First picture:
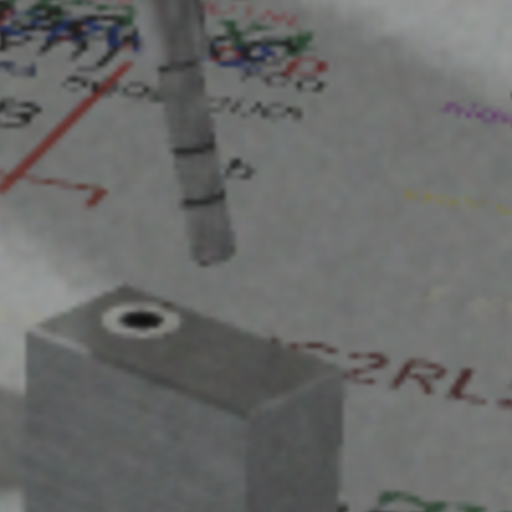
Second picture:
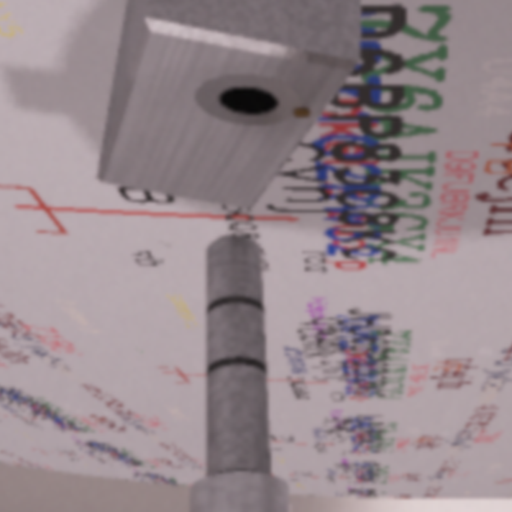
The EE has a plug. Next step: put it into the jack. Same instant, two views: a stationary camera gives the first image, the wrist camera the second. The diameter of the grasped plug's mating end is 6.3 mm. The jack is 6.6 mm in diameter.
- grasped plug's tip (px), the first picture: [214, 261]
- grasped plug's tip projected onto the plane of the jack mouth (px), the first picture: [212, 338]
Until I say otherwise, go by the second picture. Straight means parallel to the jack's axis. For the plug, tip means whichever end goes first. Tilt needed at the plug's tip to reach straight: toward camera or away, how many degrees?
Toward, 17°
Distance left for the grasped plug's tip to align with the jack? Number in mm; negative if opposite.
-0.1
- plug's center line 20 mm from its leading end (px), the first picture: [190, 127]
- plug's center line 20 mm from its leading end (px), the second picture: [237, 400]
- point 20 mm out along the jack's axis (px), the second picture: [231, 276]
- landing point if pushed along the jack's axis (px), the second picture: [243, 147]
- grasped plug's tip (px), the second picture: [233, 245]
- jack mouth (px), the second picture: [248, 100]
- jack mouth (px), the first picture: [140, 320]
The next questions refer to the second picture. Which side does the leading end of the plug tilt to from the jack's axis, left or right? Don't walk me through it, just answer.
left
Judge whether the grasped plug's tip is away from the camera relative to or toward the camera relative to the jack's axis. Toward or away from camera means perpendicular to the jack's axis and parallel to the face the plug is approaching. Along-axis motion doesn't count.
away
